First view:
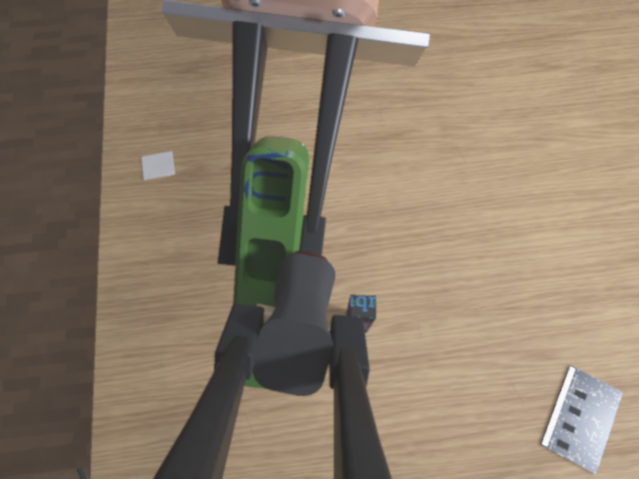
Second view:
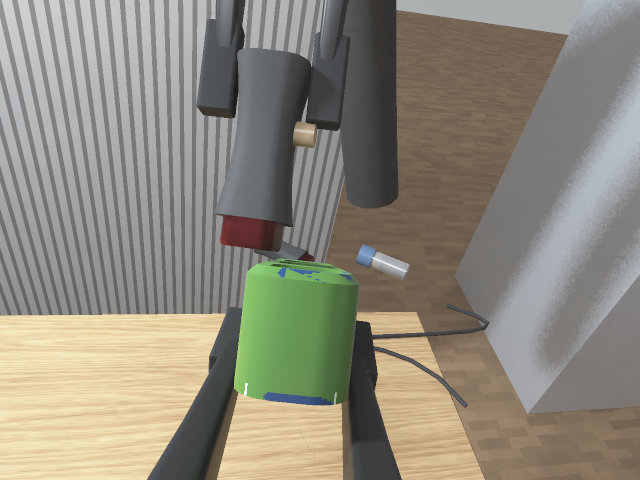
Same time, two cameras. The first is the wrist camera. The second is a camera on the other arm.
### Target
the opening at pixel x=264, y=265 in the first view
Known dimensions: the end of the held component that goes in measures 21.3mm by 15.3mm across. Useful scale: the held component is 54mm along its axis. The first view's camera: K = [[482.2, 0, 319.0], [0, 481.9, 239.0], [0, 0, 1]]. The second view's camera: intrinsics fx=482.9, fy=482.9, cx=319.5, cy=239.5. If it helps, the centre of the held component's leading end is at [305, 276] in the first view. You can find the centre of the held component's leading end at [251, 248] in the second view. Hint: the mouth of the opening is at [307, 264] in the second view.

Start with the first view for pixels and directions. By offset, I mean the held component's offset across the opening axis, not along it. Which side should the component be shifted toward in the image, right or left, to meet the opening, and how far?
Left, 16.9 mm
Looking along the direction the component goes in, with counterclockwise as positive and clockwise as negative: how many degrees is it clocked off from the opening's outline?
-5°
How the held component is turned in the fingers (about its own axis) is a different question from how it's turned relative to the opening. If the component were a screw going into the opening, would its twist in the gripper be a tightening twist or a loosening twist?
It would be a tightening twist of 5 degrees.
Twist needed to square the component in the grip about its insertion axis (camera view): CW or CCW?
CCW
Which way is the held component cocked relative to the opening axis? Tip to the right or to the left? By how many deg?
right, 2 deg
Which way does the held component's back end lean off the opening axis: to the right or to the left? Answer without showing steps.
left
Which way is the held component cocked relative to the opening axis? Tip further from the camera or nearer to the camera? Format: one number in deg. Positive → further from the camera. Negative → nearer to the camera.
0
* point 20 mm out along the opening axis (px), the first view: [257, 288]
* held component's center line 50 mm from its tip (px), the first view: [293, 350]
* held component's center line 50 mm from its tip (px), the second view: [275, 81]
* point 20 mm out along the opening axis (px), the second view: [314, 197]
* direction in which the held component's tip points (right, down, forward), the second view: [-0.14, 0.99, -0.03]
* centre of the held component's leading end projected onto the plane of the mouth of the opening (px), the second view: [250, 258]
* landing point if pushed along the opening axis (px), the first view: [306, 272]
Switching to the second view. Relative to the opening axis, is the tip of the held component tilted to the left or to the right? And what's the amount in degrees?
left, 2 deg
